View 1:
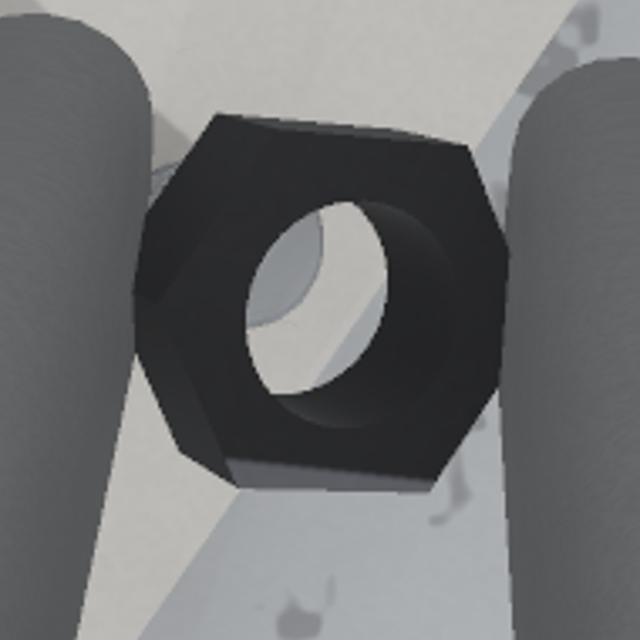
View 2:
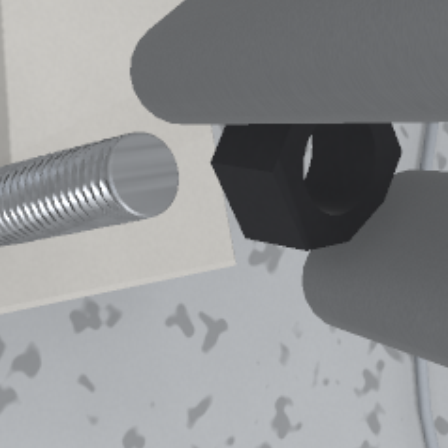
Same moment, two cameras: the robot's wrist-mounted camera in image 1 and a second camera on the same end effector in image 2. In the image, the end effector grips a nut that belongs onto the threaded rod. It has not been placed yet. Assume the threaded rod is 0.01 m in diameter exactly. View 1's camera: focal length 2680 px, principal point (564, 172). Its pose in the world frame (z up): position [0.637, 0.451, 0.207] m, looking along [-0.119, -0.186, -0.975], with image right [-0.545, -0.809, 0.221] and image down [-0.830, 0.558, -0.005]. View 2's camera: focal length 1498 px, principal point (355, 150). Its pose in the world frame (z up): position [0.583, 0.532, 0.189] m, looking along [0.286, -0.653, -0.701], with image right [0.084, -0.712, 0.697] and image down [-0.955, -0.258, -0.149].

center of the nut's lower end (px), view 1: (287, 287)
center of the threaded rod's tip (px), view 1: (239, 242)
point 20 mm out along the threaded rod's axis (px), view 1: (282, 250)
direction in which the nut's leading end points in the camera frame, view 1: [-0.45, -0.11, 0.89]
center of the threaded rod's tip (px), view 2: (145, 174)
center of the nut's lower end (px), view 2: (276, 152)
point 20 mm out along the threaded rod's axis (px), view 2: (264, 147)
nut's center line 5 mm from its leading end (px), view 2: (313, 157)
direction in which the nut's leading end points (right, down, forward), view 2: [-0.75, -0.11, 0.65]
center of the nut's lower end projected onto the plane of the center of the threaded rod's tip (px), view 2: (136, 183)
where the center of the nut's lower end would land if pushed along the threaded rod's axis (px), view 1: (237, 272)
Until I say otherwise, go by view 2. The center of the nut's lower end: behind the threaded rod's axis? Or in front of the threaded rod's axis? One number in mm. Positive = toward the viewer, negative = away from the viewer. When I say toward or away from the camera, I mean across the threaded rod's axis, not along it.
1.5
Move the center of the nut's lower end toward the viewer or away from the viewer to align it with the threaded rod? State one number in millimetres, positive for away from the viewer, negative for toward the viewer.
1.5
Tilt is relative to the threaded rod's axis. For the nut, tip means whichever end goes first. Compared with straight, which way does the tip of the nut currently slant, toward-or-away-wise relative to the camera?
Toward the camera
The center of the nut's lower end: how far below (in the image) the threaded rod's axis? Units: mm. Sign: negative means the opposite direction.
0.8
